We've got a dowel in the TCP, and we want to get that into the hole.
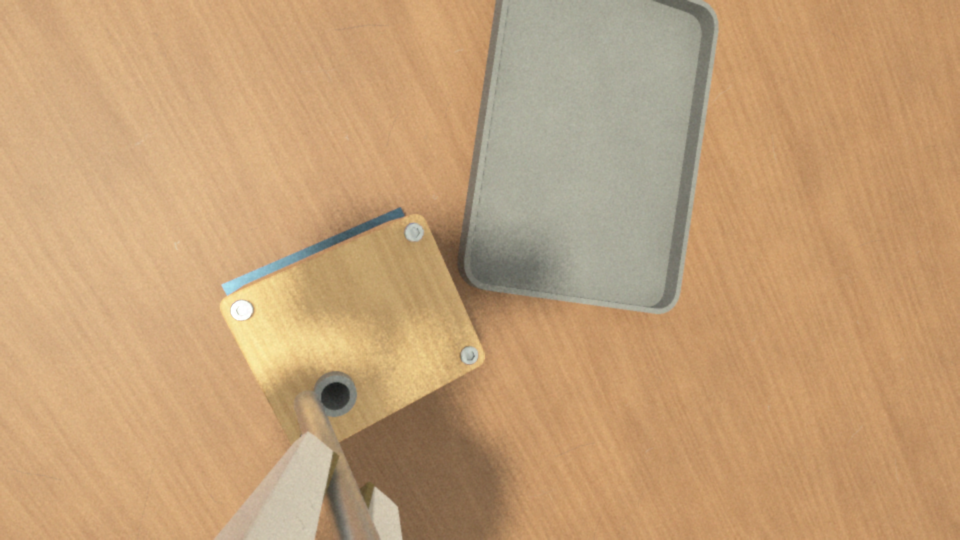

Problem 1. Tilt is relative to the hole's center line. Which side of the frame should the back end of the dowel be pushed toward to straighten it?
Left

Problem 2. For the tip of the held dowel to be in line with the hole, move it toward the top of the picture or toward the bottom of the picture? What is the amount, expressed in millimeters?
up, 0.5 mm

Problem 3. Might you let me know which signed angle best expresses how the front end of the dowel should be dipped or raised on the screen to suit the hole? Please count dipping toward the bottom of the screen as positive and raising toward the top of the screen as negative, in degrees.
+6°

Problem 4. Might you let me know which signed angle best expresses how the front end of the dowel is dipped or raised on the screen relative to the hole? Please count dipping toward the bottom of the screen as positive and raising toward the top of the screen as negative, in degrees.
-6°

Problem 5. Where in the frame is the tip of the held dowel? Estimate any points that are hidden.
[306, 401]

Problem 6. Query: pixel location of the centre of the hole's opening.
[335, 396]

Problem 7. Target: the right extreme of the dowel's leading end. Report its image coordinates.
[316, 400]

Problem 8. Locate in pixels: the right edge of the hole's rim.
[350, 394]

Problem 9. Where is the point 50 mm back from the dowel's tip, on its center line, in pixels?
[337, 485]

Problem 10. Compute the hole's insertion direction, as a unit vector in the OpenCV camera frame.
[-0.31, -0.04, 0.95]

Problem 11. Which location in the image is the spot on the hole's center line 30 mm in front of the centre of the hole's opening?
[342, 426]

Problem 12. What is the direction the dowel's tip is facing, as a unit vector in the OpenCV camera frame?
[-0.42, -0.15, 0.90]

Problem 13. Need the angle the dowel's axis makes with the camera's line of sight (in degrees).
22 deg

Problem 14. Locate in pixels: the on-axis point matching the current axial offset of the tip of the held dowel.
[335, 397]

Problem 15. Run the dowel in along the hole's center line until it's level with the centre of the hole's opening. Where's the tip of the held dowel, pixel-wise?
[306, 400]
